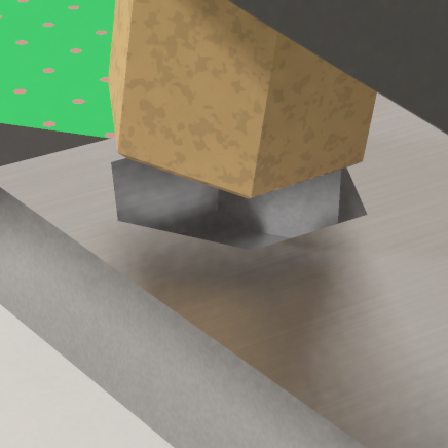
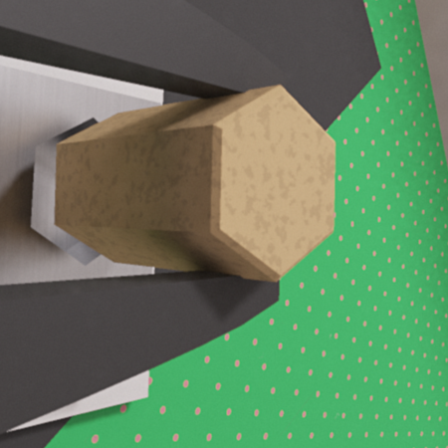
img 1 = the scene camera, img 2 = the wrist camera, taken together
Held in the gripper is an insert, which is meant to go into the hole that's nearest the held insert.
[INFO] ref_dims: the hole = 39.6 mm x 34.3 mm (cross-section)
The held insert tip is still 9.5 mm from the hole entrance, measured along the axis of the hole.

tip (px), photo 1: (231,127)
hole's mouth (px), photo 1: (234,187)
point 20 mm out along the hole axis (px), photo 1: (239,54)
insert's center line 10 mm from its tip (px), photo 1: (240,64)
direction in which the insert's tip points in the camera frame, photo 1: [-0.09, 0.81, 0.59]
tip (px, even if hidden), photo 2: (113,187)
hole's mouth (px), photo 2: (89,191)
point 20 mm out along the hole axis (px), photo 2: (142,191)
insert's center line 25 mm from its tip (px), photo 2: (171,185)
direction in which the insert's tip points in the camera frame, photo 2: [-0.70, 0.00, 0.71]
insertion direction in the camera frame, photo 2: [-0.81, -0.01, 0.58]
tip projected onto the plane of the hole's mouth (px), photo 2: (89,187)
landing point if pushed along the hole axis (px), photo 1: (229,189)
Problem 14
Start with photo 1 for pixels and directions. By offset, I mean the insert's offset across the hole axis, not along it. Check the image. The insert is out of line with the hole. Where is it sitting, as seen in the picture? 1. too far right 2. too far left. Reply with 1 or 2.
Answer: 2
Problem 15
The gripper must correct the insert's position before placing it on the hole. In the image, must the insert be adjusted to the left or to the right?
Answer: To the right
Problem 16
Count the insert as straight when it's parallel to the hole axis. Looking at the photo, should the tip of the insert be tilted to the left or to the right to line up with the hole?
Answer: To the right.
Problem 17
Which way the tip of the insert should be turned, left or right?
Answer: It should be turned to the right.
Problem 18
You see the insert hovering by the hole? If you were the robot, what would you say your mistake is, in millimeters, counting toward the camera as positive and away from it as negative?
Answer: +0.6 mm
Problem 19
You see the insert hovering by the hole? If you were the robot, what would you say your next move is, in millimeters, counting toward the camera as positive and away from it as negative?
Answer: -0.6 mm
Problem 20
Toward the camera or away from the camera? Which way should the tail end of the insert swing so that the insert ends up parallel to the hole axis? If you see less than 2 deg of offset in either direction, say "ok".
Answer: away
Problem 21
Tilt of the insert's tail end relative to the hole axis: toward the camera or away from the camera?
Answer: toward
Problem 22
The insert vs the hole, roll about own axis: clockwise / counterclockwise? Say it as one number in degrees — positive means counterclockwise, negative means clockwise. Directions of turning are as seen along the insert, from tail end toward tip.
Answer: 1
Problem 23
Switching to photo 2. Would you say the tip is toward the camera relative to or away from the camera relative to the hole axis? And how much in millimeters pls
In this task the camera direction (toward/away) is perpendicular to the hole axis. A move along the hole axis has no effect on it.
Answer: 0.1 mm away
